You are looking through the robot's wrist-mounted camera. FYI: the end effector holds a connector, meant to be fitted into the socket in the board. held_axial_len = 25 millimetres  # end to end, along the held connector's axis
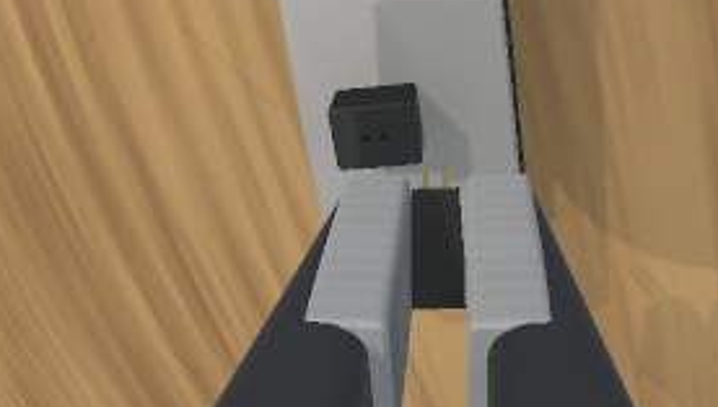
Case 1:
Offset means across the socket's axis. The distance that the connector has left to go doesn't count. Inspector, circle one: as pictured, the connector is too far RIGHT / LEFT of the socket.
Right
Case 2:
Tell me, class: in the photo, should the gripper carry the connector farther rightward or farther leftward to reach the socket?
It should carry it farther leftward.
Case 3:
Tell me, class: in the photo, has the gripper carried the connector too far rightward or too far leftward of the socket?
It has carried it too far rightward.
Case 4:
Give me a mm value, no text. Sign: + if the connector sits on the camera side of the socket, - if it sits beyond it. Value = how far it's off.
1.9
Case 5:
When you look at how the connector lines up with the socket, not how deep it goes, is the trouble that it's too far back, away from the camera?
No
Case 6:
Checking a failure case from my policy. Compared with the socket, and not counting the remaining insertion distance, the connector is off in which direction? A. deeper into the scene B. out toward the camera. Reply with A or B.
B
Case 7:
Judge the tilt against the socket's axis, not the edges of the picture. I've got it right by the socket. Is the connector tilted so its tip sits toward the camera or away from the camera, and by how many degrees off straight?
Tip toward the camera, 10°
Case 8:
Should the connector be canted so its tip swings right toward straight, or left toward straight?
Right
